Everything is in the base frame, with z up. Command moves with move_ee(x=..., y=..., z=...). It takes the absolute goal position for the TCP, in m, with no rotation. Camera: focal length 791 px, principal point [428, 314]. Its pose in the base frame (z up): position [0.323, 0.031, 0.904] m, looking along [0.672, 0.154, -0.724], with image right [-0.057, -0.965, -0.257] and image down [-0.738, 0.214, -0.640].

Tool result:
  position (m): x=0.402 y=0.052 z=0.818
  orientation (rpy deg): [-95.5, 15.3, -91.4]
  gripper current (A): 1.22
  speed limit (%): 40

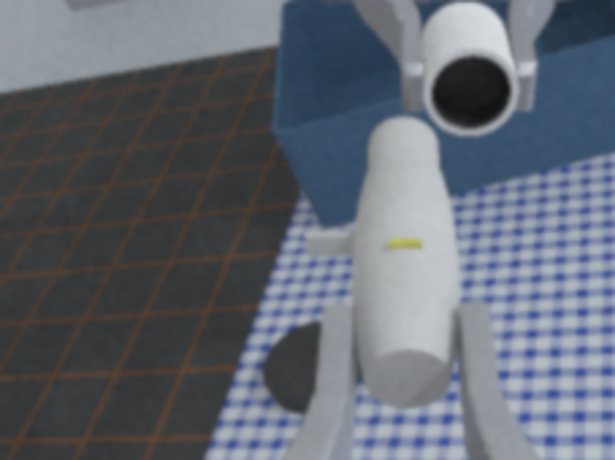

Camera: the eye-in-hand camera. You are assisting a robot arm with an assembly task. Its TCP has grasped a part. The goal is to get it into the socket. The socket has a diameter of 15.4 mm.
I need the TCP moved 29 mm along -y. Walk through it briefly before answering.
Now at x=0.402 y=0.052 z=0.818
Move by x=0.000 y=-0.029 z=0.000
x: 0.402 + 0.000 = 0.402
y: 0.052 - 0.029 = 0.023
z: 0.818 + 0.000 = 0.818
=> move_ee(x=0.402, y=0.023, z=0.818)
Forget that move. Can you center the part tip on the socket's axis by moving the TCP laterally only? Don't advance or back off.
move_ee(x=0.402, y=0.037, z=0.820)
